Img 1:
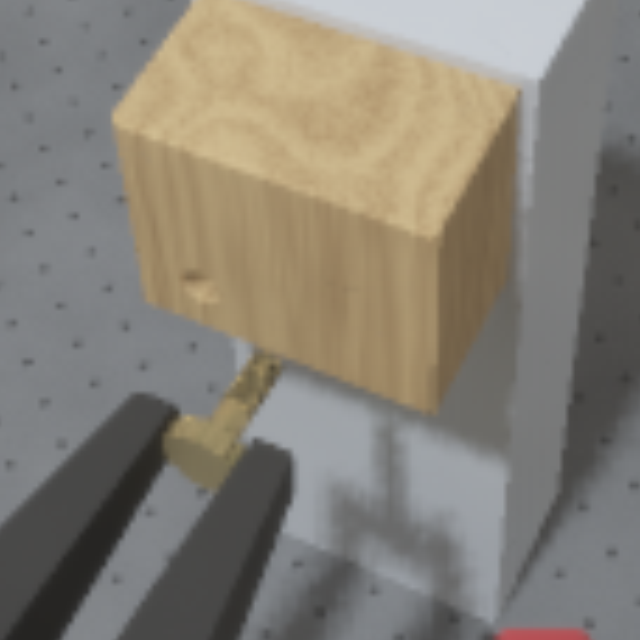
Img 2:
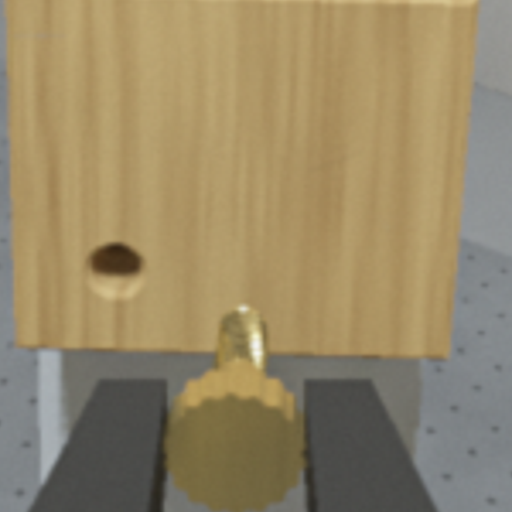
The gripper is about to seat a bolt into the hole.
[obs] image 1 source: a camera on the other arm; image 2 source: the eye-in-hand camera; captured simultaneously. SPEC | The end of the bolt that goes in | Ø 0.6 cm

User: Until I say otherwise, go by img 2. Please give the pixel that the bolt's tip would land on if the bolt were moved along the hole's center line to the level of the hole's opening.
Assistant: (243,298)

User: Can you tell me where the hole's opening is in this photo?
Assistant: (115,271)

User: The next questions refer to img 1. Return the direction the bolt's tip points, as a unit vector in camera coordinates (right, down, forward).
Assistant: [0.51, -0.69, 0.51]

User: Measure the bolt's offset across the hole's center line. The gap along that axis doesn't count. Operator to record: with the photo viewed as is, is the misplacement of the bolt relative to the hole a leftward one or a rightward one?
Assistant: Rightward

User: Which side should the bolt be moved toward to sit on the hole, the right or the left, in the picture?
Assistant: left

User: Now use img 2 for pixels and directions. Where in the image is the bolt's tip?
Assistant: (242,328)

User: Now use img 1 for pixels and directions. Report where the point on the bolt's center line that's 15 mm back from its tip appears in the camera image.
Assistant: (222,432)

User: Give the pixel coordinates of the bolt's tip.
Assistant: (268,361)

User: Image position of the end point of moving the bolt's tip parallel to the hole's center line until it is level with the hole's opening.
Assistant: (286,332)

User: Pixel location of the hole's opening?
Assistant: (200,287)

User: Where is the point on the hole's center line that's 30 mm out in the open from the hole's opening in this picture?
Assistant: (109,427)

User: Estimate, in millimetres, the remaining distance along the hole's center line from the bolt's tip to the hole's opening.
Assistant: 6.3 mm

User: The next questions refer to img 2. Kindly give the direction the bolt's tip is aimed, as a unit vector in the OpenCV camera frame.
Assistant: [0.04, -0.28, 0.96]

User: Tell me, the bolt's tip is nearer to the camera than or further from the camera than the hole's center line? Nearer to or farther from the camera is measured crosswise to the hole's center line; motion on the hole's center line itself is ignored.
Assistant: Further

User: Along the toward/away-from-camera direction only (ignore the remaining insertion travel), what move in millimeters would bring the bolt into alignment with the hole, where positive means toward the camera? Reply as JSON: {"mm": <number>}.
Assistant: {"mm": 2.1}

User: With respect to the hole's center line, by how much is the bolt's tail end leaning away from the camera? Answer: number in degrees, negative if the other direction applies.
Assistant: 0.8
